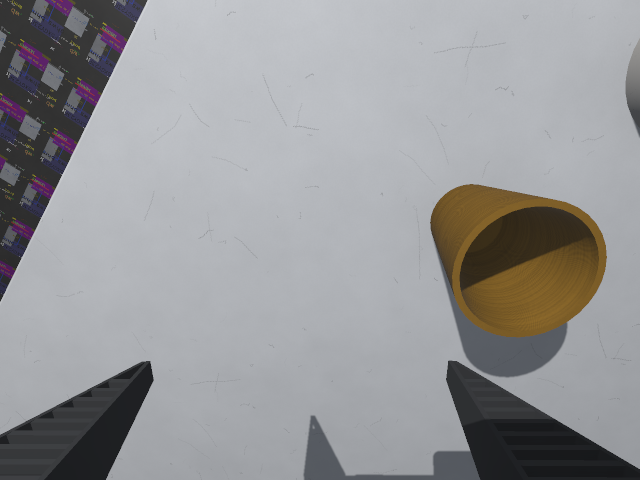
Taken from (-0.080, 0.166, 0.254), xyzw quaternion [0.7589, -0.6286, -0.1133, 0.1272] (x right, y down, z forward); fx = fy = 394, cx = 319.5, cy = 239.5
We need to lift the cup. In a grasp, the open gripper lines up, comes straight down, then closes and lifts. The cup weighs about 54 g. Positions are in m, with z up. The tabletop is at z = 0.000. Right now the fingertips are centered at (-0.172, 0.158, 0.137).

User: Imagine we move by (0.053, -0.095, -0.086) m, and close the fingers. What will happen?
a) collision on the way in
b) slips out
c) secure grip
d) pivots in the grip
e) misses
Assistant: c

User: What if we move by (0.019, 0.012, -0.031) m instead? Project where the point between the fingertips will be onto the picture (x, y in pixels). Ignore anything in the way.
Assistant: (282, 280)

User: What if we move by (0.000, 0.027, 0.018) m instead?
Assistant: (208, 394)
